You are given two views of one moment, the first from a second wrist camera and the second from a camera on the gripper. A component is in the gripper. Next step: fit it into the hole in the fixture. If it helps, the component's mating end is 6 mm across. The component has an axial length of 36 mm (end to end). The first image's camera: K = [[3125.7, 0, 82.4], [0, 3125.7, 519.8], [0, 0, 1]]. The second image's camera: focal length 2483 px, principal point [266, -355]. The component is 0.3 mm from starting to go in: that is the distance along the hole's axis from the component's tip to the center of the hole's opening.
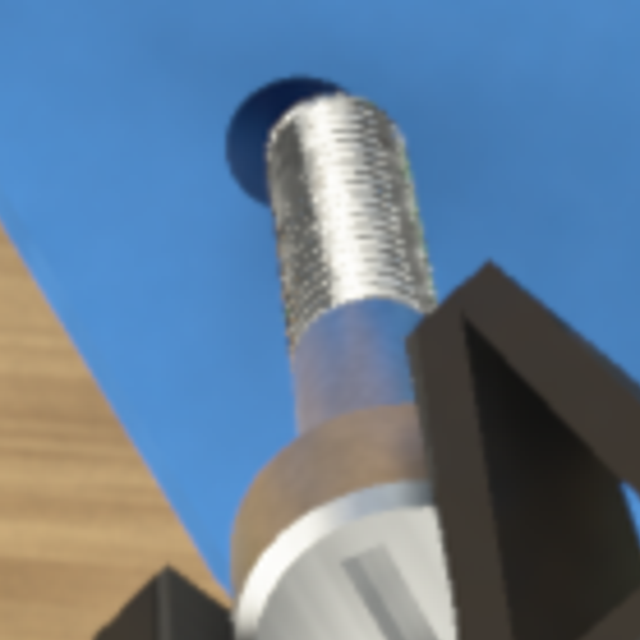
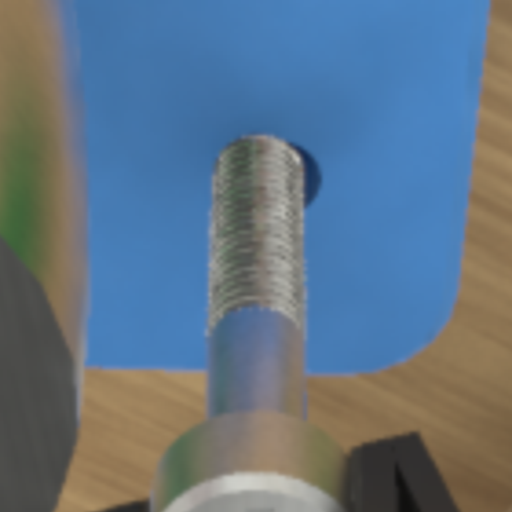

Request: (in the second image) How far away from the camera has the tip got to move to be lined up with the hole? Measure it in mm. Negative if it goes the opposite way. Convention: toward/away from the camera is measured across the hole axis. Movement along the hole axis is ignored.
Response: 1.1
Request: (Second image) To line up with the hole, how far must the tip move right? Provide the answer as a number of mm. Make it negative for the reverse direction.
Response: 1.1
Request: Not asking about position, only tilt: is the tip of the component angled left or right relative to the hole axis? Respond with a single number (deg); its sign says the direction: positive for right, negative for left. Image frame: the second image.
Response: 2
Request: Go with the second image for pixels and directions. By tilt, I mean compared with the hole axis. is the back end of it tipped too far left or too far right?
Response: left
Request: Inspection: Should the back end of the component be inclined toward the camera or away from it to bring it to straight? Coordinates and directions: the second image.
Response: The back end should be inclined 2° away from the camera.
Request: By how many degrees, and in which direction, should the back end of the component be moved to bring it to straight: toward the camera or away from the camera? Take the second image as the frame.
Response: 2°, away from the camera
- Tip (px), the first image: [335, 155]
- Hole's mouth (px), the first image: [299, 145]
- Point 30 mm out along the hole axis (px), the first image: [320, 517]
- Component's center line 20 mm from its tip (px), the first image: [373, 390]
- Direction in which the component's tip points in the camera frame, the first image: [0.00, -0.53, 0.85]
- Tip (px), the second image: [257, 169]
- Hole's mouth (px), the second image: [274, 180]
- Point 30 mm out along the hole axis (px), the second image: [290, 504]
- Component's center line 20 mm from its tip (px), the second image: [256, 364]
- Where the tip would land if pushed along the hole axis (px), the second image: [257, 167]
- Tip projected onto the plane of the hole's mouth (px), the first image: [335, 153]
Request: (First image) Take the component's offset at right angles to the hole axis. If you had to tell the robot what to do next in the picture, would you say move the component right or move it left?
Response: I'd say move it left.
